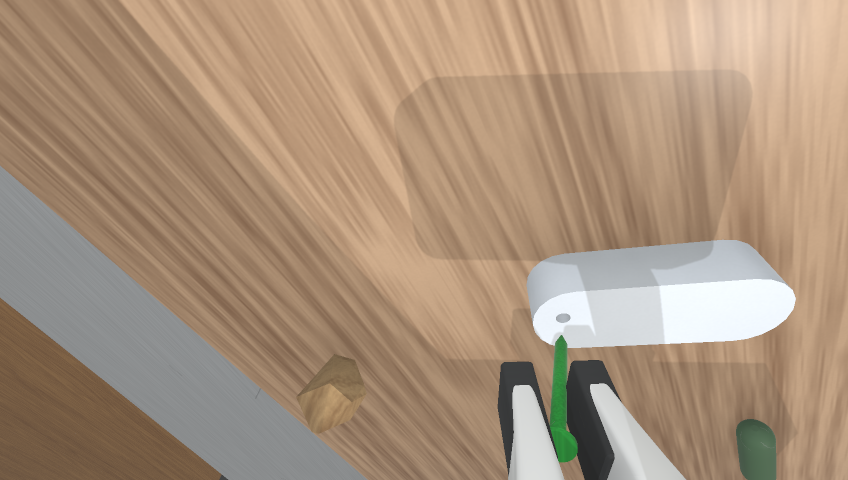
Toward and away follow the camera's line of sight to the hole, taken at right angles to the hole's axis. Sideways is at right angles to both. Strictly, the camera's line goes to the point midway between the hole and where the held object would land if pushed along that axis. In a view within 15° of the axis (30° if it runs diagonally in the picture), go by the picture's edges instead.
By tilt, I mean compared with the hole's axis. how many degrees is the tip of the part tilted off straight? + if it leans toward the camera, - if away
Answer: -22°
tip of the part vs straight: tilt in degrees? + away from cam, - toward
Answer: +22°
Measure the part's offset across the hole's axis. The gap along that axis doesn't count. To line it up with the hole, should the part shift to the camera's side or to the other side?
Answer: the camera's side
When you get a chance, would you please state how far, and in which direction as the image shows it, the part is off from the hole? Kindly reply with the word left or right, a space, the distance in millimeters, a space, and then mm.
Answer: left 1.5 mm
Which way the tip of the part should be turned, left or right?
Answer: It should be turned to the left.
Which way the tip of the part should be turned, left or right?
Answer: It should be turned to the left.
